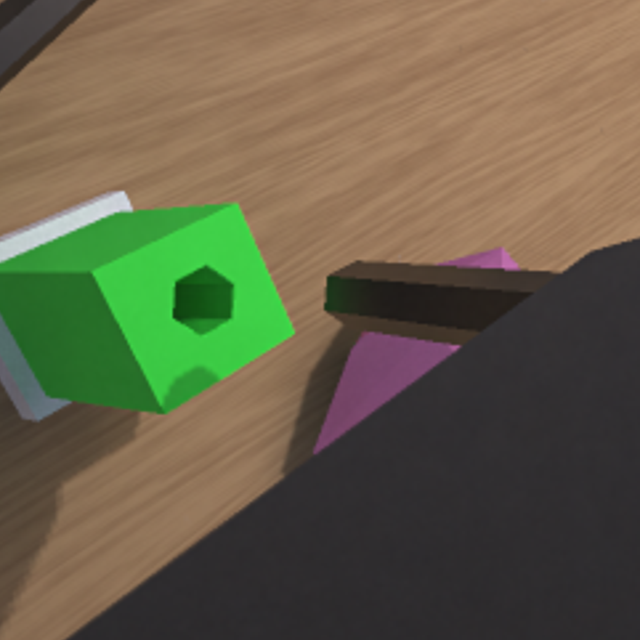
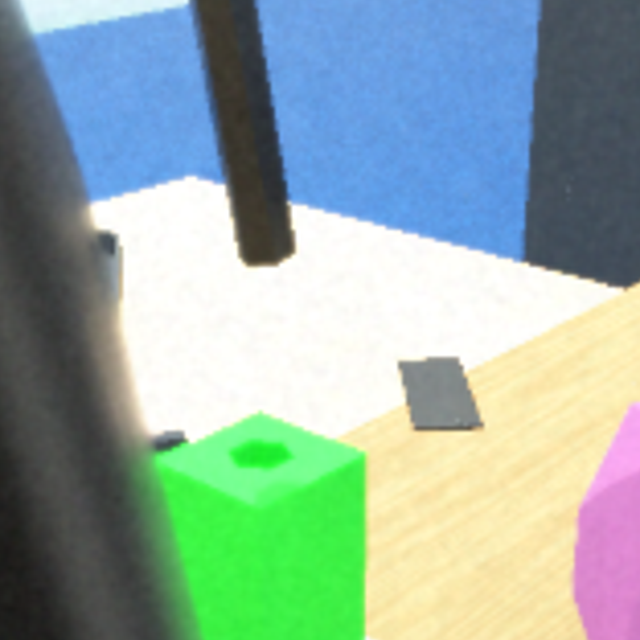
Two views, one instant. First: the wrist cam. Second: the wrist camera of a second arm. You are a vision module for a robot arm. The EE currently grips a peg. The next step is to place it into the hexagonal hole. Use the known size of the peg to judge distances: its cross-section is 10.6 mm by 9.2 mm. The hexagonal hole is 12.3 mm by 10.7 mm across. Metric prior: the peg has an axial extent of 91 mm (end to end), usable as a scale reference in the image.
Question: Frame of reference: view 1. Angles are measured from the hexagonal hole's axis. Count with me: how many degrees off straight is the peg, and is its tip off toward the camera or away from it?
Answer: 9 degrees, away from the camera.
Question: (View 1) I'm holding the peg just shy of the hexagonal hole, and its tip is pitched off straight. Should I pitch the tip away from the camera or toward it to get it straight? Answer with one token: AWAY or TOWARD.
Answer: TOWARD
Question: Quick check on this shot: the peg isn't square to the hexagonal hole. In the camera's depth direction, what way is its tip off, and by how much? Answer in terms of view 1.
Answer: Away from the camera, 9°
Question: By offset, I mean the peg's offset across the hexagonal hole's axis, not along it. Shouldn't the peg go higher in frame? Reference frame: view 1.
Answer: No
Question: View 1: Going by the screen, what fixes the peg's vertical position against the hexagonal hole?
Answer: Bring it lower
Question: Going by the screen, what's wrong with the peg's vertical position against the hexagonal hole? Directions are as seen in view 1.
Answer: It's high
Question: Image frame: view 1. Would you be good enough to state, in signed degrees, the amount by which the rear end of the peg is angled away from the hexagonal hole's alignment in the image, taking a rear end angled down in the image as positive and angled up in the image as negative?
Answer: +3°
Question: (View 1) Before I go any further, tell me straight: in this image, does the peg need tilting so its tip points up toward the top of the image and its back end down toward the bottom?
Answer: No
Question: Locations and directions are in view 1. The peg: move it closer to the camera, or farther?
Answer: Closer
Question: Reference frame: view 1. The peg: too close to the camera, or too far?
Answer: Too far
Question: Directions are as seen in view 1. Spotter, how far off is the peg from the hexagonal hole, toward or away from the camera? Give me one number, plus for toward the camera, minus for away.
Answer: -2.7 mm
